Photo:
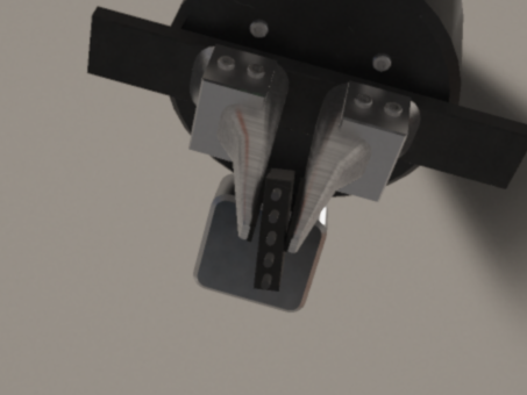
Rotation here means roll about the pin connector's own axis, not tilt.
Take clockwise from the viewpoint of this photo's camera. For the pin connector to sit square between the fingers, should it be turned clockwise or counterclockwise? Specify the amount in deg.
clockwise, 9.2 deg
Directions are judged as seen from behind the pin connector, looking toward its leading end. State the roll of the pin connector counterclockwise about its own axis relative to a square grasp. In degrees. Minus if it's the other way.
-9.2
